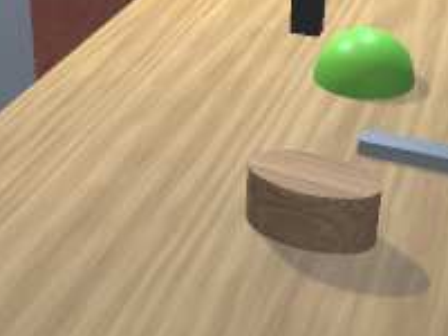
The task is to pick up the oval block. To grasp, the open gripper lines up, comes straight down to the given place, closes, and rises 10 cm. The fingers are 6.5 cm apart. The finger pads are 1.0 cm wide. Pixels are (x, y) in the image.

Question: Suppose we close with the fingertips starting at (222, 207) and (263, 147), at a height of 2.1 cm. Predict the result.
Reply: It slips out as the fingers close.
